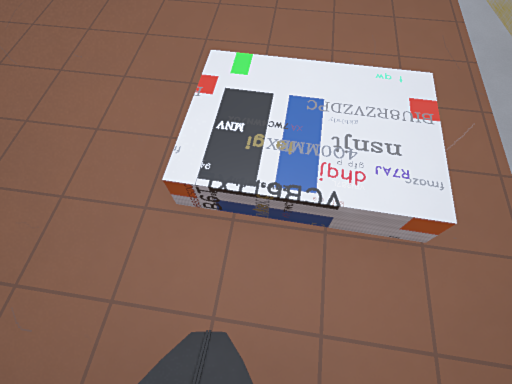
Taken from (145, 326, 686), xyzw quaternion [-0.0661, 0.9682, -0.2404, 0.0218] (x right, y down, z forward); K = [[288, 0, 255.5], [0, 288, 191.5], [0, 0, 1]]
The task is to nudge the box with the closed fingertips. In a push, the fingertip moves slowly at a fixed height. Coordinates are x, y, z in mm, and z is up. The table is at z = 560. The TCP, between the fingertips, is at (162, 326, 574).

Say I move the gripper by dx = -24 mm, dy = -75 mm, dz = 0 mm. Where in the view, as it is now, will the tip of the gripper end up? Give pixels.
(294, 165)

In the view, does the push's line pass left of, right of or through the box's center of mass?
Through it

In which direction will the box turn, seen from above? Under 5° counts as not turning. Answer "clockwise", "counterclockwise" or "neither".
neither
